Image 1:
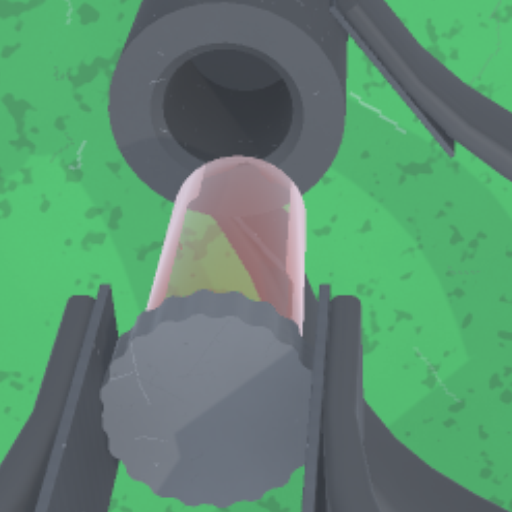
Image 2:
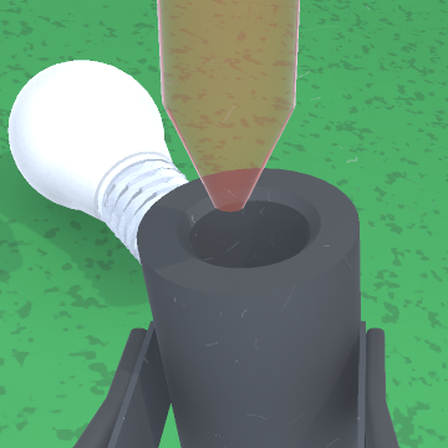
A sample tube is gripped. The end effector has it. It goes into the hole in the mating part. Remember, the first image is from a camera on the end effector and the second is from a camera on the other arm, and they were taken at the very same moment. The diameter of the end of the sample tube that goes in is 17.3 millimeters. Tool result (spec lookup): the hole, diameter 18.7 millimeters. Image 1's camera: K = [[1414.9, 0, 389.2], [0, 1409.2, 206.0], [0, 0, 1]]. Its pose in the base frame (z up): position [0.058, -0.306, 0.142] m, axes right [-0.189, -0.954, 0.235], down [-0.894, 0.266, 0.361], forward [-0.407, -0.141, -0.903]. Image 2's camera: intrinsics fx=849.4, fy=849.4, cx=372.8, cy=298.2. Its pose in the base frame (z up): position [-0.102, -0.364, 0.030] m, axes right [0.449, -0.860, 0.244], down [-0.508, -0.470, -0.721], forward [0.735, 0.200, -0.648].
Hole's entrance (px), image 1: (227, 114)
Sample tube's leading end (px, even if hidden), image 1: (245, 176)
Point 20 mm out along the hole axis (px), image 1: (214, 178)
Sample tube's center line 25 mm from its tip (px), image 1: (235, 246)
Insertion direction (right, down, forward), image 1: [-0.02, -0.48, 0.88]
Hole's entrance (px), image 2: (249, 224)
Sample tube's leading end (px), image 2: (229, 204)
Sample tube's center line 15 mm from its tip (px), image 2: (229, 103)
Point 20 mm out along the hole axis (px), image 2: (235, 105)
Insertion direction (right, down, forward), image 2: [0.00, 0.77, 0.63]
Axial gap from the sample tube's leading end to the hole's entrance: 8.0 mm
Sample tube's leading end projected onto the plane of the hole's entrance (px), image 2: (235, 250)
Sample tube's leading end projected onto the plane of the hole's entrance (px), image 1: (249, 151)
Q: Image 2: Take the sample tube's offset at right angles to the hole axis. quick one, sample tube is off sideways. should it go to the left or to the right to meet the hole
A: to the right
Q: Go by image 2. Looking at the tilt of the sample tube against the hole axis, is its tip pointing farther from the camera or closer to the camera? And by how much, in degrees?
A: 3° closer
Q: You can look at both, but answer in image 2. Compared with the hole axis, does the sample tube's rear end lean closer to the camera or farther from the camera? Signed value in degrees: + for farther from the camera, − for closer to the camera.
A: 3
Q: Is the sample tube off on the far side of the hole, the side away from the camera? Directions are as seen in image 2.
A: No
